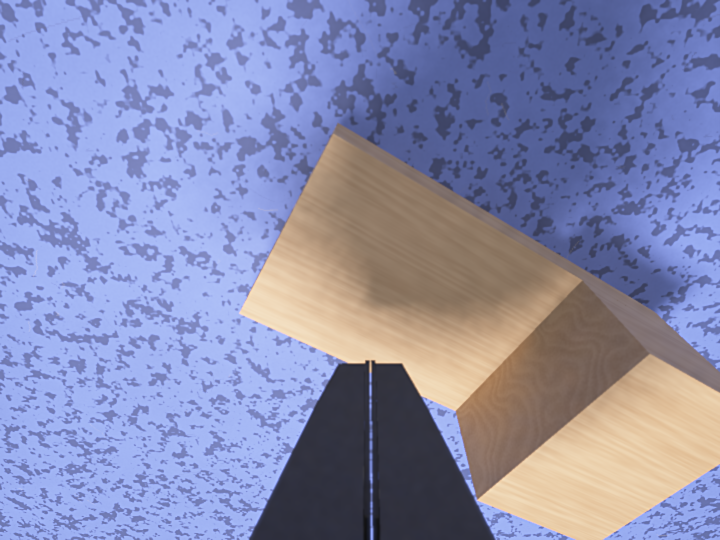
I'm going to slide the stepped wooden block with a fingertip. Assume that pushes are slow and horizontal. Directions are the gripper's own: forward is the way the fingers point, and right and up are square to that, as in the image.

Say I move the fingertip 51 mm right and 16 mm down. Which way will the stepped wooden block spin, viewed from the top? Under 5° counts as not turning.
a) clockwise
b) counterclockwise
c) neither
c

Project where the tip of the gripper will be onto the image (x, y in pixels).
(582, 429)

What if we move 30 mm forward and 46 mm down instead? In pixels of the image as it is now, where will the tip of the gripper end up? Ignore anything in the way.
(370, 419)

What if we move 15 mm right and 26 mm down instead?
(429, 457)

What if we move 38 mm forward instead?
(369, 291)

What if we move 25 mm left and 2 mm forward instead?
(261, 374)
